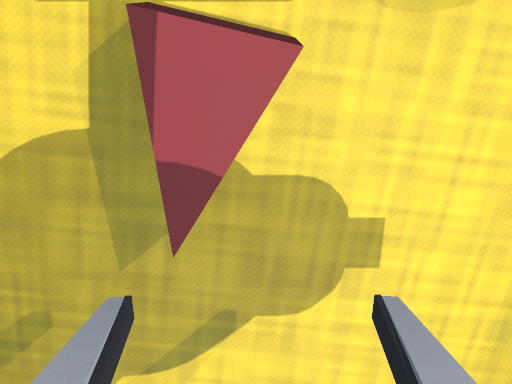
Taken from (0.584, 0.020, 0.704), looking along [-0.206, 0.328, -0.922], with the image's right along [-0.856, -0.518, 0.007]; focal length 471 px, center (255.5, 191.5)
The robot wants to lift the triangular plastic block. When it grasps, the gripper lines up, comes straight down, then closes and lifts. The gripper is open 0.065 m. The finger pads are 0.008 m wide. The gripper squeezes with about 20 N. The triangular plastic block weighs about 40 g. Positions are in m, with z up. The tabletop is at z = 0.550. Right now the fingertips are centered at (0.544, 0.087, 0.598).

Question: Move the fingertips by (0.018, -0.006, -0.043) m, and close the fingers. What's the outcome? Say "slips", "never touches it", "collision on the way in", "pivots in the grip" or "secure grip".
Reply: secure grip

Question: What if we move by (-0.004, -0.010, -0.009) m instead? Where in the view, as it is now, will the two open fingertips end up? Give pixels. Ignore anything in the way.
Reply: (168, 267) and (396, 266)

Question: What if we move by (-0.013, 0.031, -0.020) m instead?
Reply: (142, 351) and (334, 350)
